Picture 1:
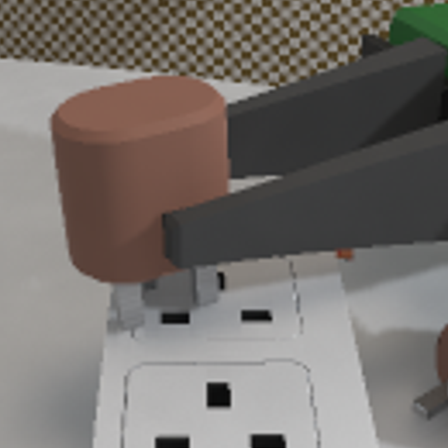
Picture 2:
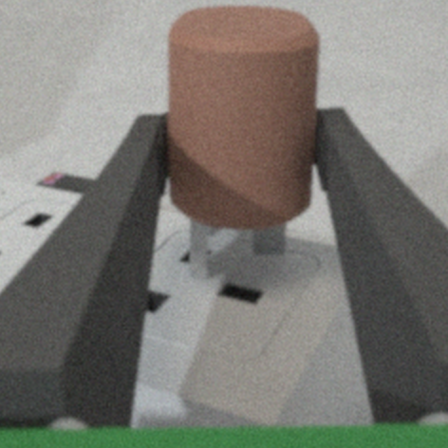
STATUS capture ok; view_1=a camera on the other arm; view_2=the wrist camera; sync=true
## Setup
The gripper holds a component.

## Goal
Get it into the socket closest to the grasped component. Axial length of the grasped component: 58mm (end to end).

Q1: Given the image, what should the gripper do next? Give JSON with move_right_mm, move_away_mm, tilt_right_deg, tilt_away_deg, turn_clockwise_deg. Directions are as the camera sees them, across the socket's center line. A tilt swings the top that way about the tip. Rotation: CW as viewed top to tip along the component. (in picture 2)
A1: {"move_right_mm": -6.8, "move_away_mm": -15.0, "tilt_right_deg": -2, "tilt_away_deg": -2, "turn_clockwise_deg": 24}
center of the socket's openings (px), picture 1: (215, 296)
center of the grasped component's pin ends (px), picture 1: (156, 296)
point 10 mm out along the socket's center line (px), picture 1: (214, 266)
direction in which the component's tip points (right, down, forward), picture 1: [0.00, 0.84, 0.54]
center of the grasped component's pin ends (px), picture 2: (238, 251)
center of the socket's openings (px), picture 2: (211, 286)
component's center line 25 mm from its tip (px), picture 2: (240, 157)
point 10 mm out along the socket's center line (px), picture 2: (209, 248)
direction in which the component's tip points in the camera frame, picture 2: [0.00, 0.95, 0.30]
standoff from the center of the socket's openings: 1 mm
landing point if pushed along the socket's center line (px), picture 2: (238, 253)
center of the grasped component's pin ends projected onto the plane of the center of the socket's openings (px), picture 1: (156, 298)

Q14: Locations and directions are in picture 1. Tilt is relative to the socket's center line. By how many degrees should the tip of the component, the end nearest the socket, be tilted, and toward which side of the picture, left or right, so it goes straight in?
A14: 2.2° to the left

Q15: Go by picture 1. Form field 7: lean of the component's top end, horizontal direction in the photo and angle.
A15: Left, 2.2°
